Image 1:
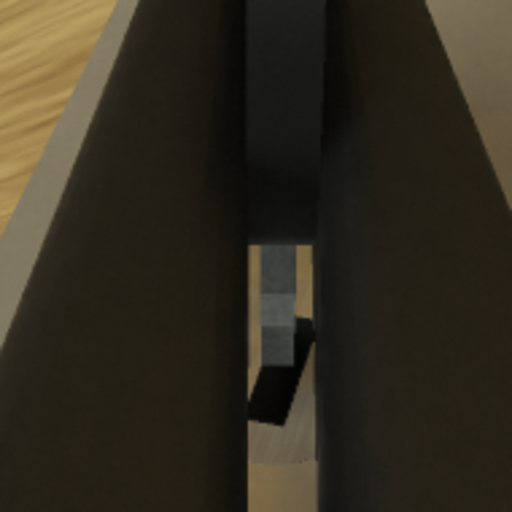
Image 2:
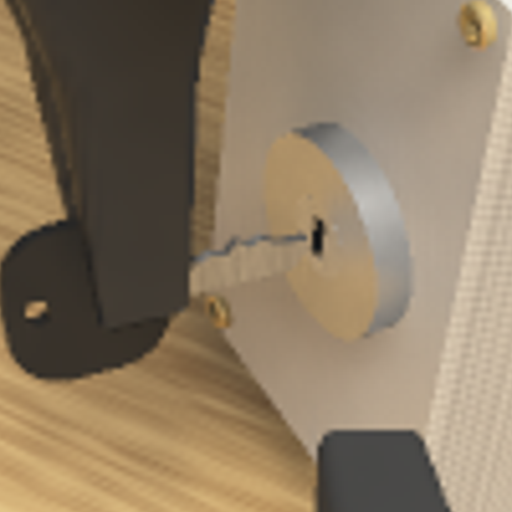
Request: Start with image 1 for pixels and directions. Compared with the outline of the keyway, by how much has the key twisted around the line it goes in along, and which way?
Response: Anticlockwise, 18°.
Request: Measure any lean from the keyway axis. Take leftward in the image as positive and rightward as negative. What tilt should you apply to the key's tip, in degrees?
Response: -9°
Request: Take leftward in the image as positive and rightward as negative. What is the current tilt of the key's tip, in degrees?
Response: 9°
